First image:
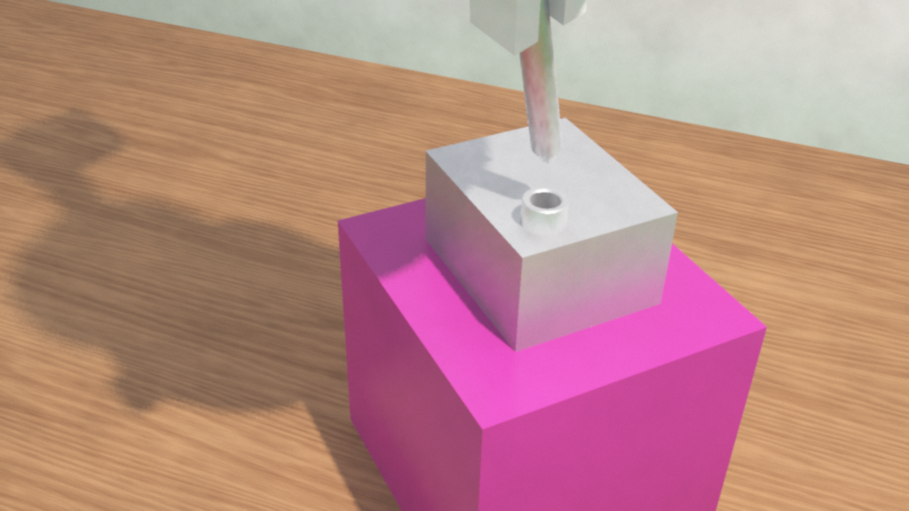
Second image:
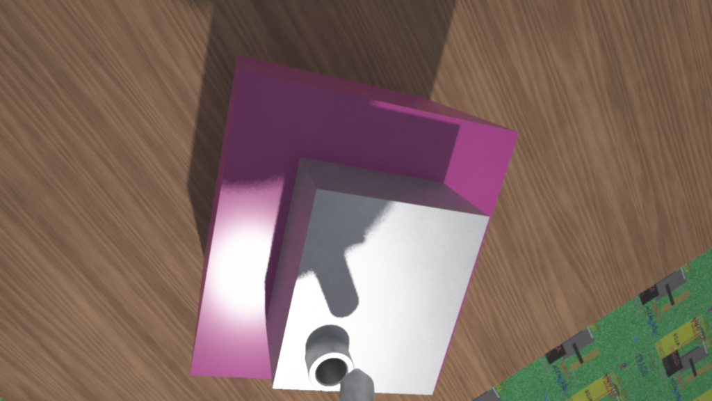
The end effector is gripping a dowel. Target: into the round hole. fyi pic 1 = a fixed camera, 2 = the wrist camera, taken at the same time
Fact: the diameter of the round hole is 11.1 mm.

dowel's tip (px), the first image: [548, 160]
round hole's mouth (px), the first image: [545, 199]
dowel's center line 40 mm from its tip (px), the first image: [537, 64]
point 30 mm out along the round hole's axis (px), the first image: [552, 122]
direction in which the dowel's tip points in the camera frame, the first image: [0.15, 0.70, 0.69]
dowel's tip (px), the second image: [356, 372]
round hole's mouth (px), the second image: [331, 372]
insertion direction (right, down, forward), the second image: [-0.23, -0.32, 0.92]
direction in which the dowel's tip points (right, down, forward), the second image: [-0.01, -0.32, 0.95]
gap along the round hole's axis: 10 mm
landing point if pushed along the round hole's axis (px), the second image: [350, 354]
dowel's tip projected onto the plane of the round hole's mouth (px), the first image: [546, 184]
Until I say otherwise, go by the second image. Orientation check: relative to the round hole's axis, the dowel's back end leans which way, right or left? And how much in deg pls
left, 12°
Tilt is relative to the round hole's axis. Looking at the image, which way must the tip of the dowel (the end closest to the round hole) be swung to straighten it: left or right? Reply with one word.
left
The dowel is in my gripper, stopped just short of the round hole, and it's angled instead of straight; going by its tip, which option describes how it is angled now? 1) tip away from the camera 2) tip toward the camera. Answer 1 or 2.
1
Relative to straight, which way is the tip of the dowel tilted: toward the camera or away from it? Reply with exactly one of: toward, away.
away
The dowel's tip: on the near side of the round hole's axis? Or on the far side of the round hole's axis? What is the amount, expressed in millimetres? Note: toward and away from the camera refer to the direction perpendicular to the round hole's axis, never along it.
near side, 4 mm
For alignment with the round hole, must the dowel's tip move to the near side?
no
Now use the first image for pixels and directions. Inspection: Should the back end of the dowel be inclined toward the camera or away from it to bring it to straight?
The back end should be inclined 9° away from the camera.
